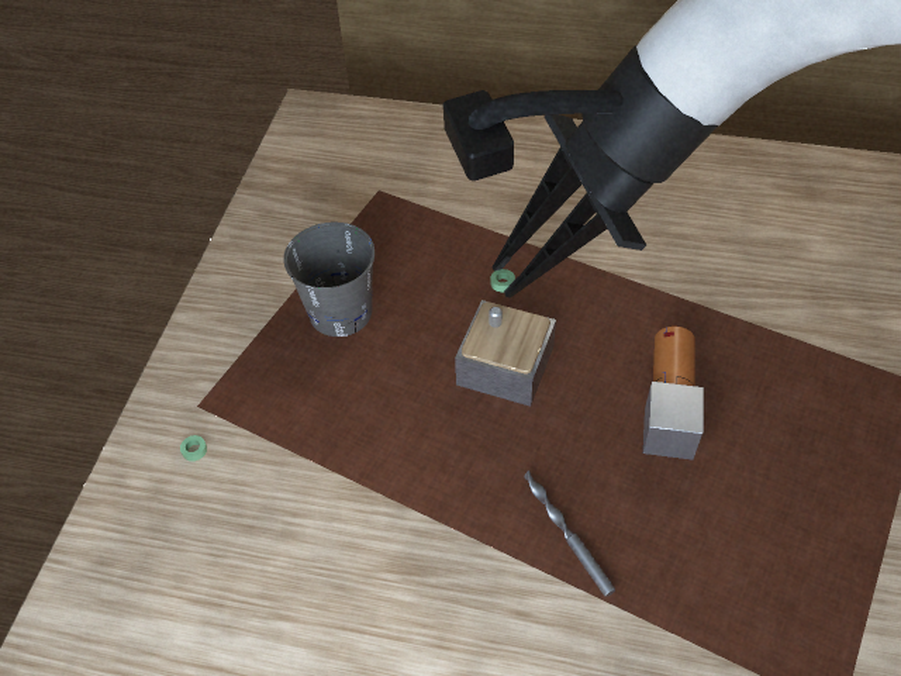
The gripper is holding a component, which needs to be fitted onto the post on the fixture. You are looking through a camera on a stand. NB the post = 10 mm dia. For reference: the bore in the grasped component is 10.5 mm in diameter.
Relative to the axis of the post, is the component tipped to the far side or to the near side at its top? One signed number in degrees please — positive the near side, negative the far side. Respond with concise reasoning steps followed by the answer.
Leading end at [502, 283]
10 mm back along its center line: [502, 274]
If it were straight, that would be at [503, 275]
The difference has a component of 0.7 px to the far side
At about 0.98 px/mm, that's 0.7 / 0.98 = 0.7 mm
Its top leans asin(0.7 / 10) = 4° that way, so its leading end points to the near side
Answer: -4

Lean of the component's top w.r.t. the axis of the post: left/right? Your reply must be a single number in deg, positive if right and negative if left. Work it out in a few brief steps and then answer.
Leading end at [502, 283]
10 mm back along its center line: [502, 274]
If it were straight, that would be at [503, 275]
The difference has a component of 0.4 px left
At about 1.32 px/mm, that's 0.4 / 1.32 = 0.3 mm
Its top leans asin(0.3 / 10) = 2° that way, so its leading end points right
Answer: -2

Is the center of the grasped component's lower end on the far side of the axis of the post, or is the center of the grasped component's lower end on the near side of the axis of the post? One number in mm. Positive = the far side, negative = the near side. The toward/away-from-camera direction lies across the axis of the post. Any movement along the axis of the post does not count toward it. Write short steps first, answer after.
Leading end at [502, 283], post at [495, 310]
Gap along the axis ≈ 3.1 mm
Pushed straight on, it lands at [502, 286]
Its miss has a component of 24.2 px to the far side
Scale that way ≈ 1.0 px/mm
Offset = 24.2 / 1.0 = 24.2 mm
Answer: 24.2
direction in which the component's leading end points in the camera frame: [0.05, 0.67, 0.74]
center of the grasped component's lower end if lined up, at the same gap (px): [495, 307]
